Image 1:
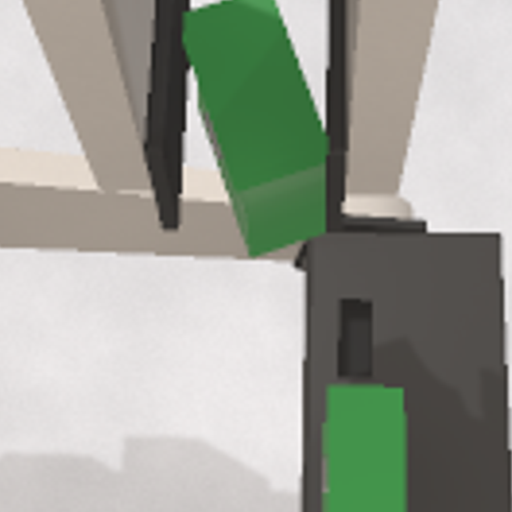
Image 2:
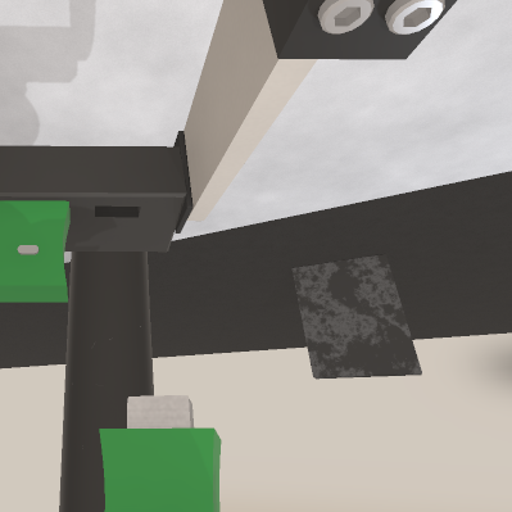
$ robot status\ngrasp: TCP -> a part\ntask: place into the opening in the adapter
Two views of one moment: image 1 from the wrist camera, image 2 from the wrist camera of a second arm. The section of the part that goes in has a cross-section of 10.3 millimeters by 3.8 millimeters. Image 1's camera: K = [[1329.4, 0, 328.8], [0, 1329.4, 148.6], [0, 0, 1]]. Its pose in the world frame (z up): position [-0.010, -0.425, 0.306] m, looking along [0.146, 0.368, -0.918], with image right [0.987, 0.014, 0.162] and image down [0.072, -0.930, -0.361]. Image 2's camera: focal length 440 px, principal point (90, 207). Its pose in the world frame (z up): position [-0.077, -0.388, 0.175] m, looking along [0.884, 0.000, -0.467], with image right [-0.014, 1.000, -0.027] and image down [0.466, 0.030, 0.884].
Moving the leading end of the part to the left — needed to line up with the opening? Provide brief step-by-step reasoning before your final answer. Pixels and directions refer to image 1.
Tip at (266, 182), opening at (355, 338)
Gap along the axis ≈ 47.1 mm
Pushed straight in, it lands at (268, 305)
Its miss has a component of 89.7 px to the left
Scale that way ≈ 7.05 px/mm
Offset = 89.7 / 7.05 = 12.7 mm
=> No
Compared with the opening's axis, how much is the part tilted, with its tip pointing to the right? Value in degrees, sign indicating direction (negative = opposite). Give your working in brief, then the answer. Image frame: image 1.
Tip at (266, 182)
20 mm back along its center line: (257, 117)
If it were straight, that would be at (265, 105)
The difference has a component of 6.6 px to the left
At about 10.43 px/mm, that's 6.6 / 10.43 = 0.6 mm
Its tail end leans asin(0.6 / 20) = 2° that way, so its tip points to the right
=> 2
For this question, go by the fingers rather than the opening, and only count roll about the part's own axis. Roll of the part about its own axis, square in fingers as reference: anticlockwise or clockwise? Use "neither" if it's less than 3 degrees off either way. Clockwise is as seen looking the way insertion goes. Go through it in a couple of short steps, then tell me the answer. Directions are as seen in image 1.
Across its tip, its midline runs from (251, 187) to (282, 177)
Square in the fingers, that would run from (250, 182) to (283, 182)
So it's rolled about 20° anticlockwise
=> Anticlockwise
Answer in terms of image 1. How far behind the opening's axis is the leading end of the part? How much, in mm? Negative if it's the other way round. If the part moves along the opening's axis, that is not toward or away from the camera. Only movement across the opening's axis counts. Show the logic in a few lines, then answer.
Image 1: tip at (266, 182), opening at (355, 338)
Image 2: tip at (159, 398), opening at (117, 211)
Let g be the gap along the axis, d the offset away from image 1's camera, and s the offset to the right in image 1
s ≈ -12.7 mm
In image 1 it looks 14.5 mm out along the axis: 0.27 g + 0.96 d + 0.12 s = 14.5
In image 2 it looks 32.2 mm out along the axis: 0.83 g + 0.09 d + 0.56 s = 32.2
Solving: g = 47.0 mm, d = 3.5 mm
=> 3.5
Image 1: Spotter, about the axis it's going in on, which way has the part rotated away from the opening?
Counterclockwise
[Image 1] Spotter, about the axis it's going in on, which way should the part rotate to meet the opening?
Clockwise
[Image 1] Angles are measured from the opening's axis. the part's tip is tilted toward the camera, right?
no
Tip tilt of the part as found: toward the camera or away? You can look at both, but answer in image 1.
As found, the tip is tilted 4° away from the camera.
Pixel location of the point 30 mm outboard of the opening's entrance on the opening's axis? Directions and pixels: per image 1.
(369, 272)
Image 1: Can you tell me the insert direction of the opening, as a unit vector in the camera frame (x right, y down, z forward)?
[-0.04, 0.39, 0.92]
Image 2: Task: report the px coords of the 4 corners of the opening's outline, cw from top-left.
(95, 206), (140, 206), (138, 217), (94, 217)
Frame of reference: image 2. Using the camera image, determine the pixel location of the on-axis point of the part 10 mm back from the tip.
(161, 466)
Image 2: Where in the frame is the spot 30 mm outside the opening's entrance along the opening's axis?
(122, 326)
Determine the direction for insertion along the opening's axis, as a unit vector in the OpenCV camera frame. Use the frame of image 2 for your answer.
[-0.01, -0.82, 0.57]
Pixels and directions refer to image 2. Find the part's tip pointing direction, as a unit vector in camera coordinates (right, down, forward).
[0.06, -0.80, 0.60]
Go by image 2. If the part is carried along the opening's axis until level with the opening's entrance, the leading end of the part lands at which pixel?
(140, 181)
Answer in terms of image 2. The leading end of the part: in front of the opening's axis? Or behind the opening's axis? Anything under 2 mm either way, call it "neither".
In front
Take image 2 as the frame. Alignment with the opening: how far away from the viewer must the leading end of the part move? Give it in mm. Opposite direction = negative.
11.8
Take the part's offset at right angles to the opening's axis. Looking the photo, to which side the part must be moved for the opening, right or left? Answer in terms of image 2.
Left
